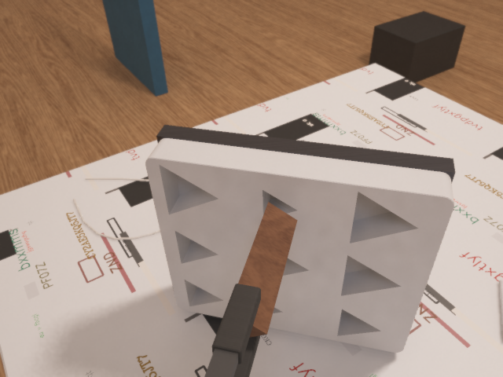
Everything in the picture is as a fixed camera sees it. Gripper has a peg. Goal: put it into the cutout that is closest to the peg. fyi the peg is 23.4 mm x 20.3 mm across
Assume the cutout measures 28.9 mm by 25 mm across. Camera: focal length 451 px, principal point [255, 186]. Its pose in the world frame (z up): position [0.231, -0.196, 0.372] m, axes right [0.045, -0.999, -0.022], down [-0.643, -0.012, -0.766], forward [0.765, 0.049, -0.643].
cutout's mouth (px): [274, 207]
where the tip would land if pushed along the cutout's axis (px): [281, 204]

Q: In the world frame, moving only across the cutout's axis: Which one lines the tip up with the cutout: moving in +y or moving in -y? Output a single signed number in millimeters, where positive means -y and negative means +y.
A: -5.0

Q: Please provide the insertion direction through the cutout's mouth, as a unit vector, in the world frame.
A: [0.98, -0.19, 0.00]

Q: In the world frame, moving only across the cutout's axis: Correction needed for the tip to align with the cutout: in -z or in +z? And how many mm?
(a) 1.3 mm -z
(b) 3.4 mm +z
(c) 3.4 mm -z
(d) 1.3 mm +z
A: c
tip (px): [277, 217]

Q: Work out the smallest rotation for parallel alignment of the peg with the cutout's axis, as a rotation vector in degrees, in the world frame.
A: [-1, -6, 0]
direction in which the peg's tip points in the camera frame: [0.24, -0.54, 0.80]

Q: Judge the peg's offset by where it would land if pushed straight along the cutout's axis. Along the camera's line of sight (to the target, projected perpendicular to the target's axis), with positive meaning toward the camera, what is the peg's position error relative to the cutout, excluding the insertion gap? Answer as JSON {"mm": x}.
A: {"mm": 4.3}

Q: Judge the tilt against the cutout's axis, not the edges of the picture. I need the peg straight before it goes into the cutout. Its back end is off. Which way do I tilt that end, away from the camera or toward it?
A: Away from the camera.
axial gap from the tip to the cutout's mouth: 13.1 mm
